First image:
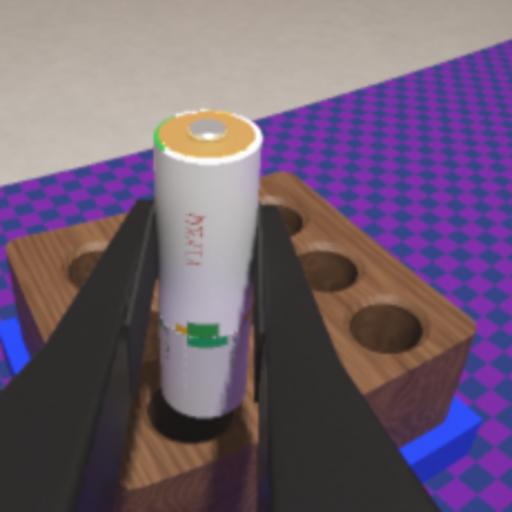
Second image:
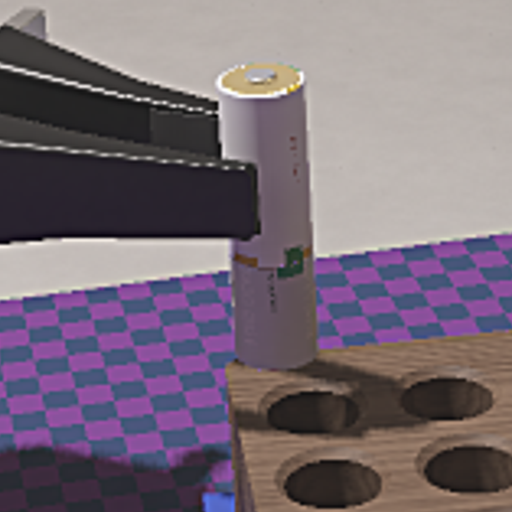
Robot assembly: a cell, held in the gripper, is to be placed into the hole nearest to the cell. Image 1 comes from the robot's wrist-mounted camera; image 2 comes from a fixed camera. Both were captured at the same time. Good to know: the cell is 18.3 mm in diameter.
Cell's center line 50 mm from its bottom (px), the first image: [206, 206]
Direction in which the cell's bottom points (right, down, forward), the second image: [0.09, 0.91, 0.40]
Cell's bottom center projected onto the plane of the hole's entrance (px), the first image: [203, 425]
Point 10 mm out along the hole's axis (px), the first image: [190, 379]
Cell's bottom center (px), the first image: [204, 387]
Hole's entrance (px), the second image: [312, 406]
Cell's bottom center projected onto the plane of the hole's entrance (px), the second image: [280, 409]
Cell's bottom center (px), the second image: [277, 351]
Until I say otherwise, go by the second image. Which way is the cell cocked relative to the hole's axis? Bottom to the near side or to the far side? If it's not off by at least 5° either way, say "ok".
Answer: ok
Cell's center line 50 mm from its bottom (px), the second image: [264, 144]
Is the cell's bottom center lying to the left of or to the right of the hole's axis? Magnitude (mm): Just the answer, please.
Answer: Left, 7 mm
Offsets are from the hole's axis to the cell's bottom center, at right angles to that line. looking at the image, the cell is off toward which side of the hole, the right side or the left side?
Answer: the left side
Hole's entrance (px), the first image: [190, 405]
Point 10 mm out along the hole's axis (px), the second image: [310, 366]
